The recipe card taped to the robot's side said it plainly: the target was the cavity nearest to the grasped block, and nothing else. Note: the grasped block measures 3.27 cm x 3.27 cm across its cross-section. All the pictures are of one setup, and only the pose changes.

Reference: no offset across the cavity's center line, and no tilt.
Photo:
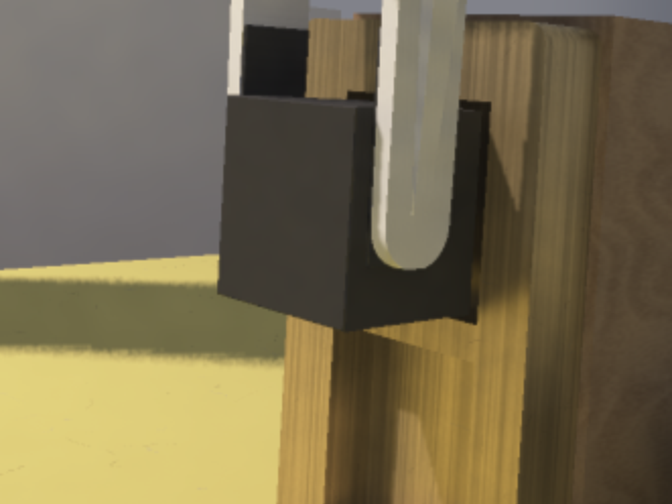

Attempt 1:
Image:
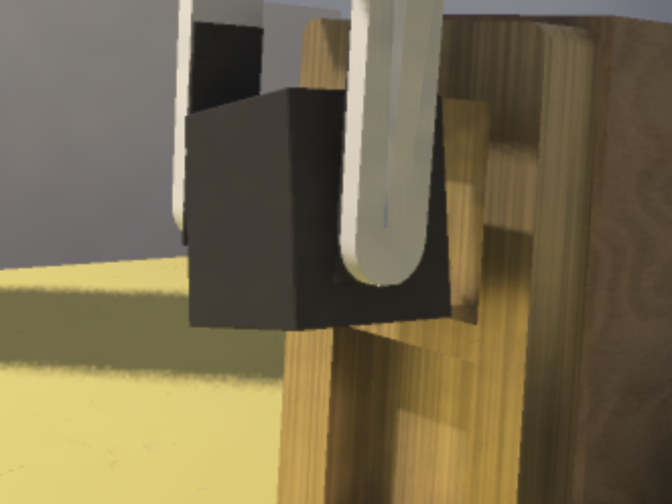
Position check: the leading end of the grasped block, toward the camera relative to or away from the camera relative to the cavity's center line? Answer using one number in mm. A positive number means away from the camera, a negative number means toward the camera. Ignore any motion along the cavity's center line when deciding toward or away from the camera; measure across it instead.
-7.2
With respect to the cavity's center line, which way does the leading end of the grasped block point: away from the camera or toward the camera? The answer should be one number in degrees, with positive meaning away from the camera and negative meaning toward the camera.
-7
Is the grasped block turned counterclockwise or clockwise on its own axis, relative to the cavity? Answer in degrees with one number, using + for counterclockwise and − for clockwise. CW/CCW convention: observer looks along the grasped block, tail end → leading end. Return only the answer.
10
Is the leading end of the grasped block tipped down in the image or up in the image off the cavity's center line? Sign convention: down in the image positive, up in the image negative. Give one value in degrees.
1
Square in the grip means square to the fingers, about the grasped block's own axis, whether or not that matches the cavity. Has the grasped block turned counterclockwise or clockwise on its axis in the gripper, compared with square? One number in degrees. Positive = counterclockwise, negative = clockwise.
10
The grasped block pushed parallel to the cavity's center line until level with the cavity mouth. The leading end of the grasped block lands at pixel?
(438, 209)
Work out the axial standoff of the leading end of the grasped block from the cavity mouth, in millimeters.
11.5 mm

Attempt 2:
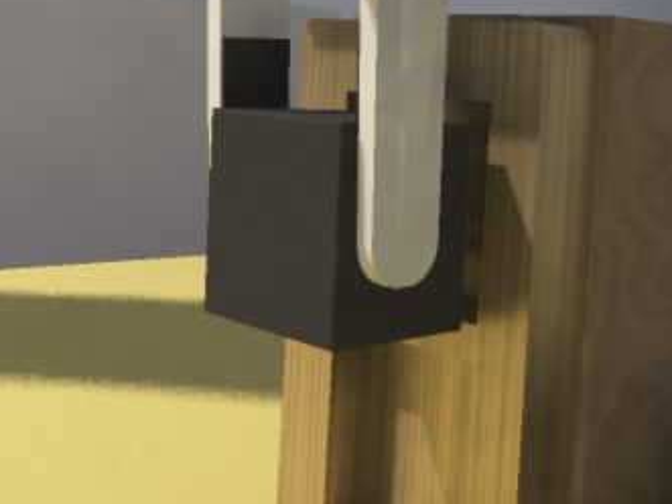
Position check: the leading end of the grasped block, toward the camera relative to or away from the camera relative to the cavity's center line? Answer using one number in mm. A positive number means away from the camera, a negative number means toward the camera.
-1.5
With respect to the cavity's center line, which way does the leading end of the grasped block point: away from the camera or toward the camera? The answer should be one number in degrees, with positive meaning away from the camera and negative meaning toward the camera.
0
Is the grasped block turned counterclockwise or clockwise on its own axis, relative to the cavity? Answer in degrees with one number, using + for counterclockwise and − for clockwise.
0
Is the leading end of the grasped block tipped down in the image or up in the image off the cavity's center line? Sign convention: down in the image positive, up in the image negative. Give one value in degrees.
-1
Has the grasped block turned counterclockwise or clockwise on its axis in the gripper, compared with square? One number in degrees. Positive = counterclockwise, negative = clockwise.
0
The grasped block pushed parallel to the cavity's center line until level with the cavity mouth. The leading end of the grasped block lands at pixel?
(414, 213)
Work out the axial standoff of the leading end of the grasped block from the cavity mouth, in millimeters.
3.9 mm

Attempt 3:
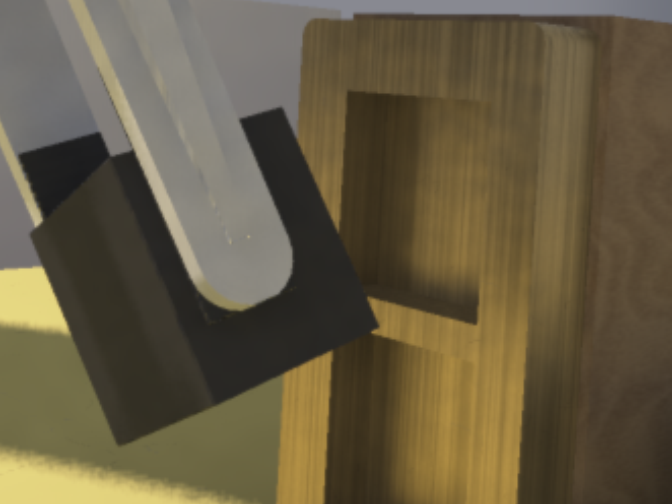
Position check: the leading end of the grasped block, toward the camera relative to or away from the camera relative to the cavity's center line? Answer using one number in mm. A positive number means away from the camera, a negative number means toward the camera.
-7.2
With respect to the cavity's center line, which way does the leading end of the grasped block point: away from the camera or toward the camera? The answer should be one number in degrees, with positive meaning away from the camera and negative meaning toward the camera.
-4
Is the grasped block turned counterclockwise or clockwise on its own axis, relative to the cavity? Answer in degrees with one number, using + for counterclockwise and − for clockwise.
26
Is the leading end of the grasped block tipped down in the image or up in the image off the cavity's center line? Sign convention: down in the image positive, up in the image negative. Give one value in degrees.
-15
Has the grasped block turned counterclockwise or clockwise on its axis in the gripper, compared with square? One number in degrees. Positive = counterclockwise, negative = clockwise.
0
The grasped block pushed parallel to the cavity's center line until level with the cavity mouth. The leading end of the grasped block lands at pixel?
(439, 236)
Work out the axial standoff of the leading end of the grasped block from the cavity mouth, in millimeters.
32.8 mm

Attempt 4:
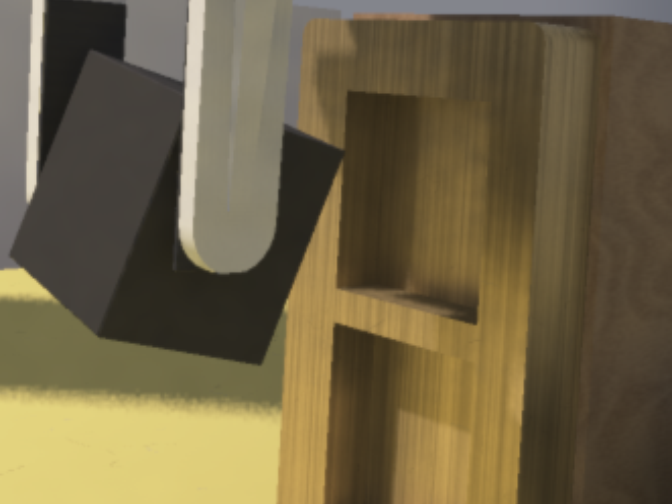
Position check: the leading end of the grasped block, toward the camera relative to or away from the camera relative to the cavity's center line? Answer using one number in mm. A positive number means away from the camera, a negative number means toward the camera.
2.8
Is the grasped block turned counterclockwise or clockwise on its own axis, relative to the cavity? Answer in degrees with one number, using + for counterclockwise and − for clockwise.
-10
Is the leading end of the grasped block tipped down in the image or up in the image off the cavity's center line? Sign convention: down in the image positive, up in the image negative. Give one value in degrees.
15
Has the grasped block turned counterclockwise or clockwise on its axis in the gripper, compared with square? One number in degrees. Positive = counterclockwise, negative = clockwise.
-11
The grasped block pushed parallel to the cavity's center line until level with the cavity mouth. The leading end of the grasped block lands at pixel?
(397, 216)
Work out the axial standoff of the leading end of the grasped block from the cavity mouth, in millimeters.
30.7 mm

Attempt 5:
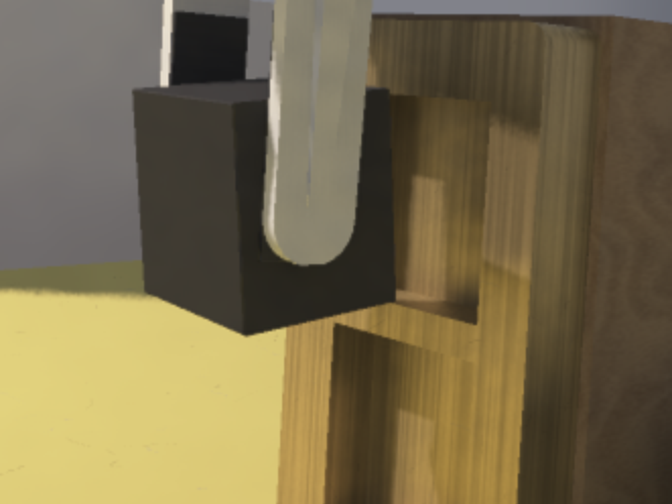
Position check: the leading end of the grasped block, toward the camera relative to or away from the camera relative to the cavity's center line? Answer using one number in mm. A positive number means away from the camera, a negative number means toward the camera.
1.5
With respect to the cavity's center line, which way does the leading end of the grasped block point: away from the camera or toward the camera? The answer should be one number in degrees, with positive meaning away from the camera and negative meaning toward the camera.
-7
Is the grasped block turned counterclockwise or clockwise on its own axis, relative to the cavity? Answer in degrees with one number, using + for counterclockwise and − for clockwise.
0
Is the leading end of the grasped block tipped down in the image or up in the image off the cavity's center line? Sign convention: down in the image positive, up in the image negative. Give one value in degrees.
-6
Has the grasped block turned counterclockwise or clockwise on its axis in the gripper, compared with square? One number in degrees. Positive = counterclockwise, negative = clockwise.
-1
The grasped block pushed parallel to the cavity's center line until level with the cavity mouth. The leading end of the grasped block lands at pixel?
(401, 181)
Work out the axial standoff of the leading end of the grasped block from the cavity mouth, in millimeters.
14.6 mm

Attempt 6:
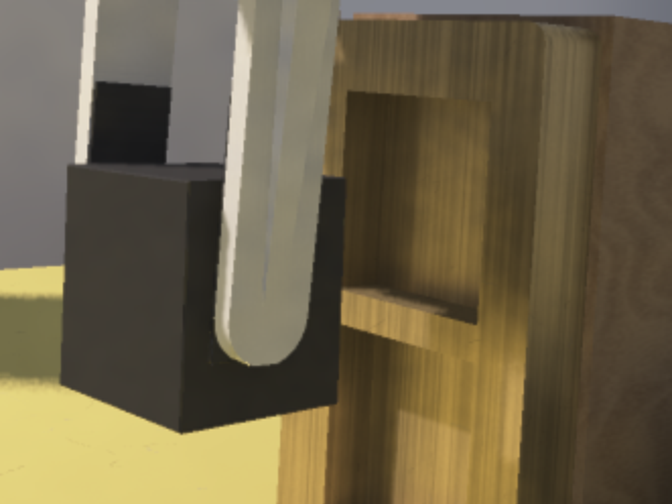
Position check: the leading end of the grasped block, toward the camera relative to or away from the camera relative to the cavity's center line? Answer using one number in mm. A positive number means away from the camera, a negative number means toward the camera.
1.9
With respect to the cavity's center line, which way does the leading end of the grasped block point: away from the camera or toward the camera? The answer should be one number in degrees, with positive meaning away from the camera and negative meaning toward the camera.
0
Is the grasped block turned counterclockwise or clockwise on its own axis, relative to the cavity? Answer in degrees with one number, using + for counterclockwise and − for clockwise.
2
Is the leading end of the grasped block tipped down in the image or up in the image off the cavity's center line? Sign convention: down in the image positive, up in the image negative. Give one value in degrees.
0
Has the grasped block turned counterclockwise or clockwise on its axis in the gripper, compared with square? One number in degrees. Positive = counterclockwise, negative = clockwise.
2
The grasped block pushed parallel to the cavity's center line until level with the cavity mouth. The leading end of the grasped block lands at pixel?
(404, 264)
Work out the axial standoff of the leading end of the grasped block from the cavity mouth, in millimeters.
26.8 mm

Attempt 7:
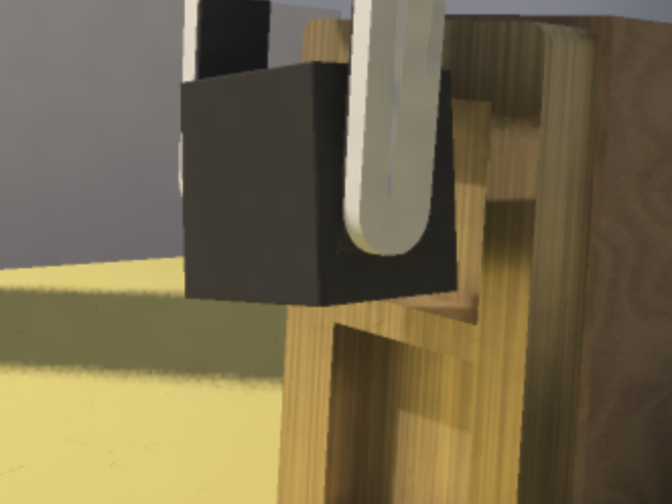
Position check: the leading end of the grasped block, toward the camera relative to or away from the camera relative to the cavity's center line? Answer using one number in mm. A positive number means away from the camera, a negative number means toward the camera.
-7.3
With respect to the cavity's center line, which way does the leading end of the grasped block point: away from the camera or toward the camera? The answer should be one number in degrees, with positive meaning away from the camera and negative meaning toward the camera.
0
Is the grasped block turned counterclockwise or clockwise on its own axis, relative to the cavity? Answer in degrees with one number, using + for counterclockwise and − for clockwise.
8
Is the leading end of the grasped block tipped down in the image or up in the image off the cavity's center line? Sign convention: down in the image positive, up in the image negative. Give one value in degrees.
0
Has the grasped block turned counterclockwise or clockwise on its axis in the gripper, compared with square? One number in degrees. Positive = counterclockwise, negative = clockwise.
8
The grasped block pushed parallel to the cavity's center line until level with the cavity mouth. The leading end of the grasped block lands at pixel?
(437, 182)
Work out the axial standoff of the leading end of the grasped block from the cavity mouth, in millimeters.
12.0 mm
